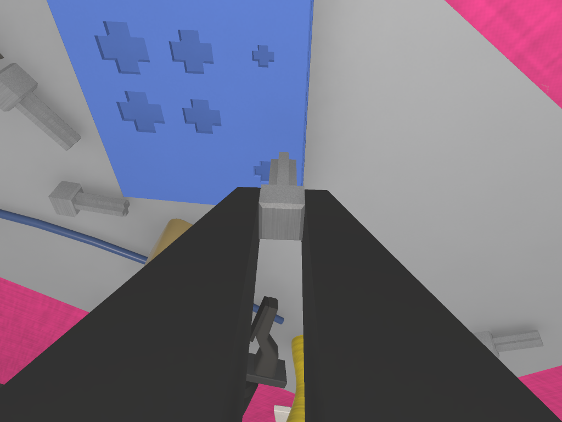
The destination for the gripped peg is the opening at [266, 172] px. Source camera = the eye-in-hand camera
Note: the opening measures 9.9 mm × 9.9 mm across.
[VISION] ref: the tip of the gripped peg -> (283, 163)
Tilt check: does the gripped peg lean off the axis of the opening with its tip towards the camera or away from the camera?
away
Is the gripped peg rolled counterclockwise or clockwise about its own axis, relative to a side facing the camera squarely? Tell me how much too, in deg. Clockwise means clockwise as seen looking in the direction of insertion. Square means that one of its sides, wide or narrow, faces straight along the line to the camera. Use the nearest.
0 degrees
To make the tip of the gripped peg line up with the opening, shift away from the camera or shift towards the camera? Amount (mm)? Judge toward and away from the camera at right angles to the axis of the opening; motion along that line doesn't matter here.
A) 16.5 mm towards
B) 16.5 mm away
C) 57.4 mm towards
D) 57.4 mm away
B
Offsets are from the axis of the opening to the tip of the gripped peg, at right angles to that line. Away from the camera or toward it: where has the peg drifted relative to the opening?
Toward it
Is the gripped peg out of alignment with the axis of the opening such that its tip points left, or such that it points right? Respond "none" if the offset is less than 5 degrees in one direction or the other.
none
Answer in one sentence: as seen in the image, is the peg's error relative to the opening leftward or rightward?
Its error is rightward.
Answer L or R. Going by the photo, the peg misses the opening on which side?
R
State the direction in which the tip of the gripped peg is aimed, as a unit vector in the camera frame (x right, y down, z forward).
[0.03, -0.56, 0.83]
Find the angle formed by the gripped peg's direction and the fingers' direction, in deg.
0 degrees
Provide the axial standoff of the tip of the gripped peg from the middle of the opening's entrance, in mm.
12.8 mm
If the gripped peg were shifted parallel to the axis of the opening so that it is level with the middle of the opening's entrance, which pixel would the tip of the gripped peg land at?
(287, 142)
